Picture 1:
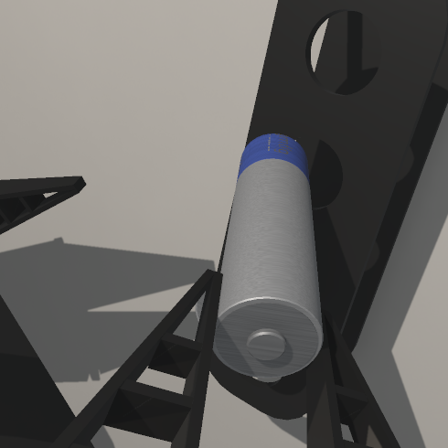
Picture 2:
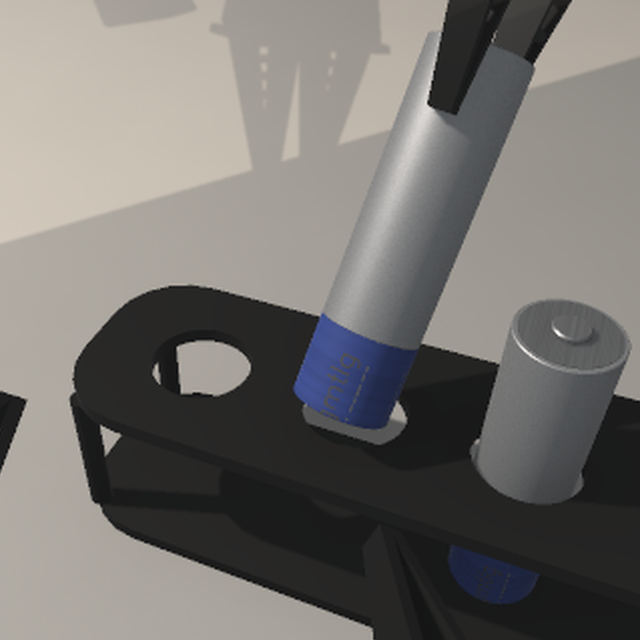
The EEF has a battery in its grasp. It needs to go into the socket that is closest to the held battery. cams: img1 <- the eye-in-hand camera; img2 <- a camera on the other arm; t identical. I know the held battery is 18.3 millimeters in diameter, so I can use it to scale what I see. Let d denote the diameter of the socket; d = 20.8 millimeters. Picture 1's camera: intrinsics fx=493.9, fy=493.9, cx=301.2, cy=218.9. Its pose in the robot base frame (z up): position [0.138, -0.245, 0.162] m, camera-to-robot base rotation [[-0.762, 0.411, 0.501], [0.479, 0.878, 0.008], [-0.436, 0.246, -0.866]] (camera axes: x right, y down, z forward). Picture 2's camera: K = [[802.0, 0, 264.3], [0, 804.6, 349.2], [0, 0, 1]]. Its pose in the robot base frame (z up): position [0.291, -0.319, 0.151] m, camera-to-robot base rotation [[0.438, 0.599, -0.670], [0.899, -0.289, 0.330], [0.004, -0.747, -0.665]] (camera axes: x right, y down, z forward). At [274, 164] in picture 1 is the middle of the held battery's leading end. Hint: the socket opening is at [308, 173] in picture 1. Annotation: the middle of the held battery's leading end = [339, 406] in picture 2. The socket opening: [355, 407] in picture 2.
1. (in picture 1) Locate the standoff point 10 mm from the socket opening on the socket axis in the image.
[292, 180]
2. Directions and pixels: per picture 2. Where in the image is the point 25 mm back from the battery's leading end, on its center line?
[390, 279]
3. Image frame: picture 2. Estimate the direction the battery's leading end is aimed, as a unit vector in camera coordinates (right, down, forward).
[-0.33, 0.91, 0.26]
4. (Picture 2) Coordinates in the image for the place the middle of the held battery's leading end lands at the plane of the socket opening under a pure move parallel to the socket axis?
[337, 432]
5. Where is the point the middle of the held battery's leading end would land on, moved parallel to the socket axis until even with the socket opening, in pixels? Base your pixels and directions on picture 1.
[285, 160]
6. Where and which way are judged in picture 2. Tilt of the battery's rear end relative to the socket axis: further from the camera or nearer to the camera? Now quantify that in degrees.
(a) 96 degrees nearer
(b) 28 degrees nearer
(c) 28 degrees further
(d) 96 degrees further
c
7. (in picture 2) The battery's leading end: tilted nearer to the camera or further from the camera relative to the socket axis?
Nearer
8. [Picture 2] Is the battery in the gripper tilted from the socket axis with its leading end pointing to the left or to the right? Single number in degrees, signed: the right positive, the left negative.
-15
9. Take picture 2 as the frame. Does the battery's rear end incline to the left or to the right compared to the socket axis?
Right
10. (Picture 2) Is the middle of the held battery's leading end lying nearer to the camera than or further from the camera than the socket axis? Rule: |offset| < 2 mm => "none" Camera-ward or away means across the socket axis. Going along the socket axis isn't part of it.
Nearer
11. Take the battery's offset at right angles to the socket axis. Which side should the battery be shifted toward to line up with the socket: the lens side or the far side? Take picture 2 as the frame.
the far side
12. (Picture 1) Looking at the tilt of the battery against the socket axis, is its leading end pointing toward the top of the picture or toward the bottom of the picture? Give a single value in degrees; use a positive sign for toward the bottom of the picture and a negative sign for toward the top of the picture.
-25
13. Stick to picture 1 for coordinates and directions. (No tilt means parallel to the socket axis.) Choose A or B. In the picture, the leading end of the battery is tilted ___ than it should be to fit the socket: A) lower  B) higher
B
